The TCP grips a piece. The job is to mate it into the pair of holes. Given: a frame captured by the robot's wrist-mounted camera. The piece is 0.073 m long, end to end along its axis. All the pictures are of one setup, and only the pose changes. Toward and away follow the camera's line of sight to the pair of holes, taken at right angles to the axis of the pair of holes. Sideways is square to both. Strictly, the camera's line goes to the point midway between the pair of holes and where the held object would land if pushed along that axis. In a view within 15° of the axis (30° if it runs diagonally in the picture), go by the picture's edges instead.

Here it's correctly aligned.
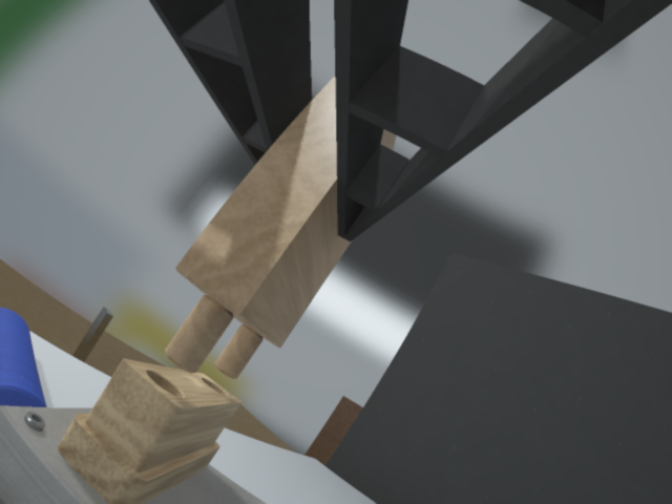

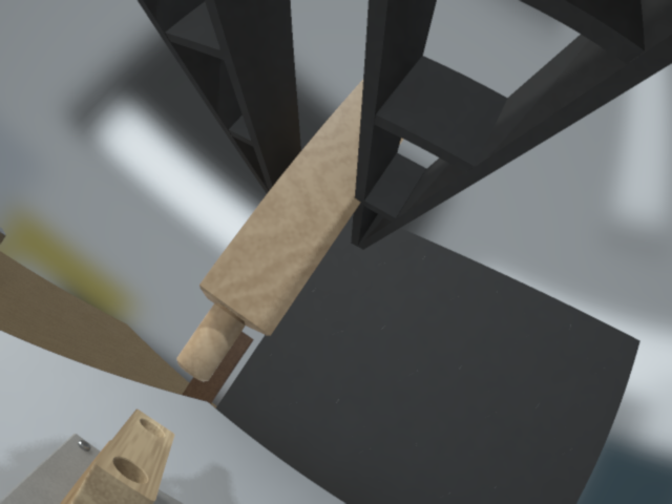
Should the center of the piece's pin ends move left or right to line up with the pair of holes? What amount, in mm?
1 mm right
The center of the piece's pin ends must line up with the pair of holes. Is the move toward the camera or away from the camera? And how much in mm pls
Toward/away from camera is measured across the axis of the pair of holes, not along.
7 mm away
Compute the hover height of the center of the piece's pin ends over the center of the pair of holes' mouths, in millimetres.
28

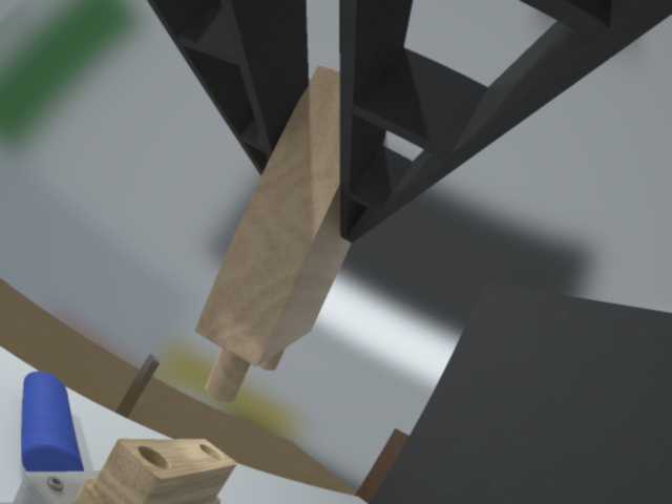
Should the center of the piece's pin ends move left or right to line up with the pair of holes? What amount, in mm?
3 mm left
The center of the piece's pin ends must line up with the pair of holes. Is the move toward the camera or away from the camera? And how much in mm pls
1 mm away
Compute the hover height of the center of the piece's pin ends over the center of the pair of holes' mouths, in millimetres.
27

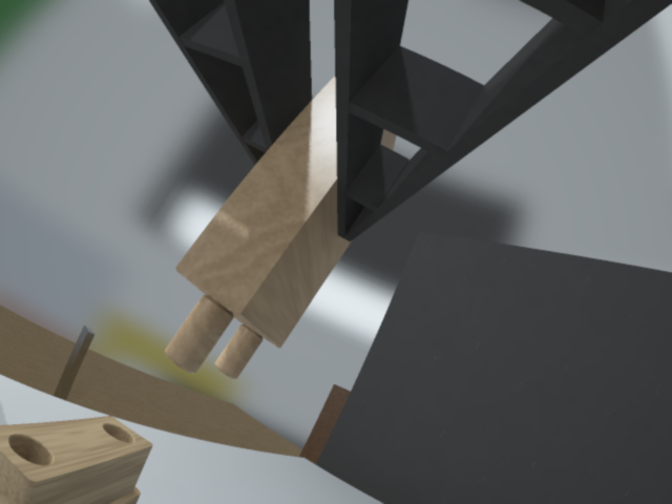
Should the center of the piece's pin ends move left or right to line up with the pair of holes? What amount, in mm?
18 mm left
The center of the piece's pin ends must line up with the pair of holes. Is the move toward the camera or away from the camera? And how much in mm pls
10 mm toward
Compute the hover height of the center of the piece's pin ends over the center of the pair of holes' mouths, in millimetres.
25

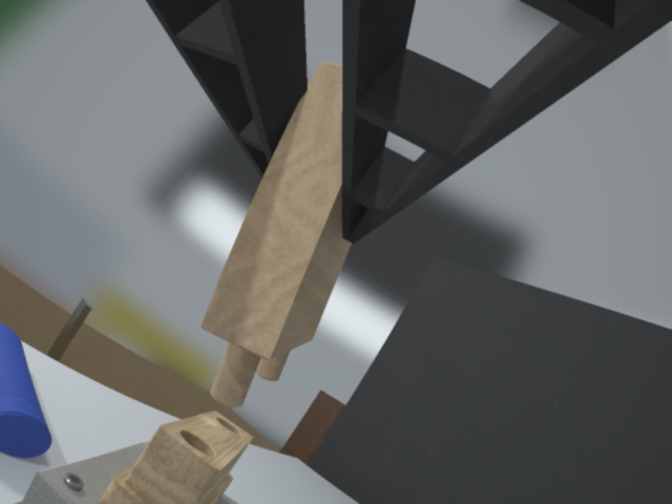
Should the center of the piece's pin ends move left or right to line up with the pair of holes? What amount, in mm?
0 mm
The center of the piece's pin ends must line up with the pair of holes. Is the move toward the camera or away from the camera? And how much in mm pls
3 mm toward
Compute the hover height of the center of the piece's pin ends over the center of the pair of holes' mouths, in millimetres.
14

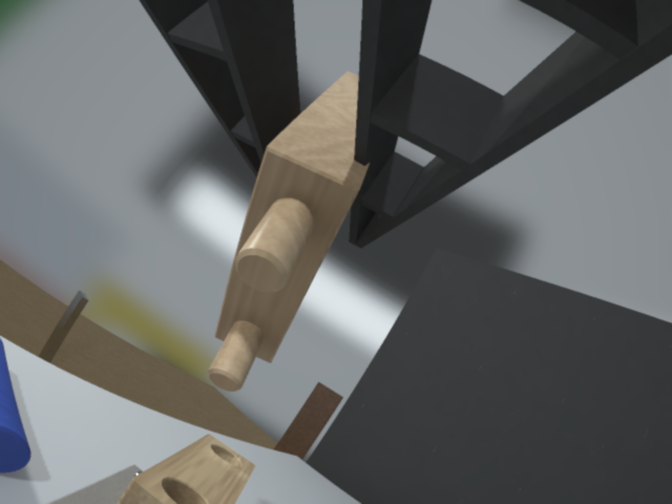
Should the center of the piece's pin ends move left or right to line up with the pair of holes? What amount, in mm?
9 mm right
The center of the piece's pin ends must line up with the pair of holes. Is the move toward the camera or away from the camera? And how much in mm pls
13 mm away
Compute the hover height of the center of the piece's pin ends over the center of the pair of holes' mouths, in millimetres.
25

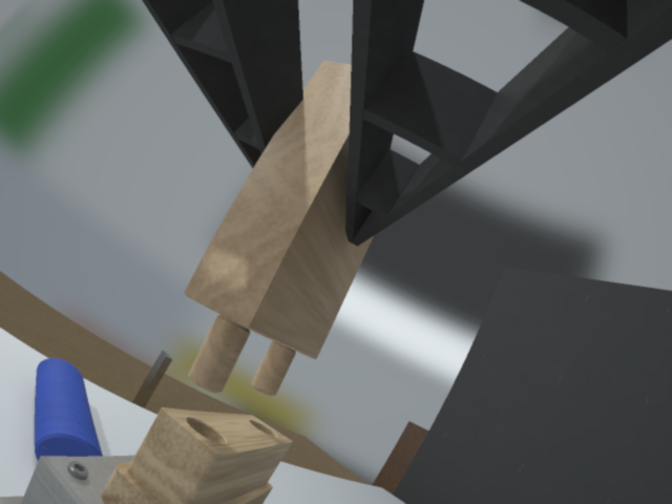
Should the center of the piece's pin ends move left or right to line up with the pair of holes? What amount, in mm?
5 mm right
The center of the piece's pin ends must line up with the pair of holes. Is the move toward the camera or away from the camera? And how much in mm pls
2 mm toward
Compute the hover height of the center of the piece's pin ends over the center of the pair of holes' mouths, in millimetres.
8

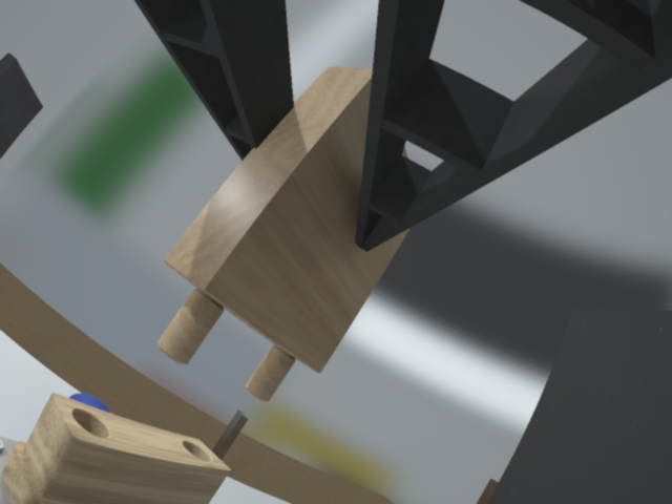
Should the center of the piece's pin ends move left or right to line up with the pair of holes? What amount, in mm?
5 mm left
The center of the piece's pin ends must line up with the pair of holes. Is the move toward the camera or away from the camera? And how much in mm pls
4 mm toward
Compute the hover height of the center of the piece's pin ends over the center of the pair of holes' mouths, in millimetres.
20
